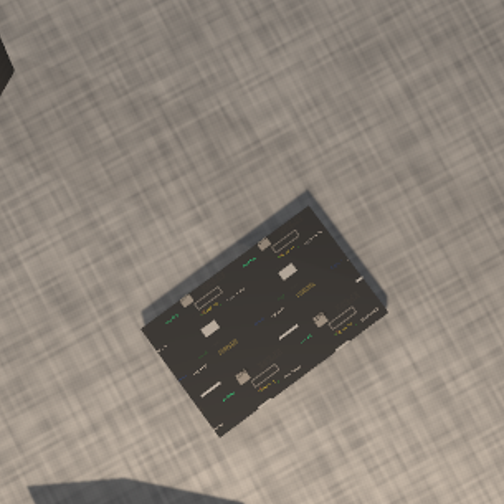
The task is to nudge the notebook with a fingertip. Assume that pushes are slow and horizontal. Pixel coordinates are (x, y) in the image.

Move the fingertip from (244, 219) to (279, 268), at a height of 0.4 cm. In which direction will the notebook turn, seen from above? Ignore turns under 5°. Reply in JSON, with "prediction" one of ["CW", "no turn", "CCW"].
{"prediction": "CW"}
